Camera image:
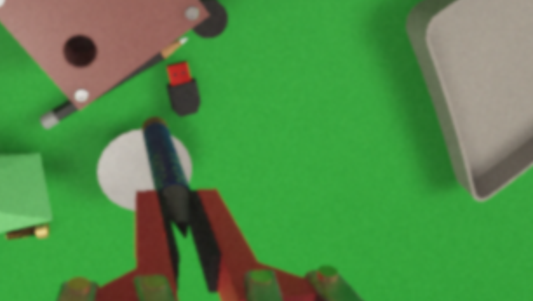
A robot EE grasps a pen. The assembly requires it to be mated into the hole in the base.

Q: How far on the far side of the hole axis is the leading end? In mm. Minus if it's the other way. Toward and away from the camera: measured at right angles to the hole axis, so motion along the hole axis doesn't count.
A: 31.7

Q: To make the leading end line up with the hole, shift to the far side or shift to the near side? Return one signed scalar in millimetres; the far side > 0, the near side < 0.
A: -31.7

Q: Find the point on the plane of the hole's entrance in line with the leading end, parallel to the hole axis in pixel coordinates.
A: (151, 115)

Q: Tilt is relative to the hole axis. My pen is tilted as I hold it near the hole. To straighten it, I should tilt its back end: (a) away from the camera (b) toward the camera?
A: a

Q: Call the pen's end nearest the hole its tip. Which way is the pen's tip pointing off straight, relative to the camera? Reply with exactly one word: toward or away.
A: away

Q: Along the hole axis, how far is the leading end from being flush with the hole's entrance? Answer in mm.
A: Can't tell exactly from this far: about 0 to 23 mm. A closer look would settle it.

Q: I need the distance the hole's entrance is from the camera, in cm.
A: 22.0 cm

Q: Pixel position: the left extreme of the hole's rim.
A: (62, 52)

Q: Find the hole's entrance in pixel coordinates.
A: (79, 51)

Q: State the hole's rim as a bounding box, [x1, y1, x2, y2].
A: [62, 35, 96, 67]

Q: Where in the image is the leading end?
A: (154, 128)
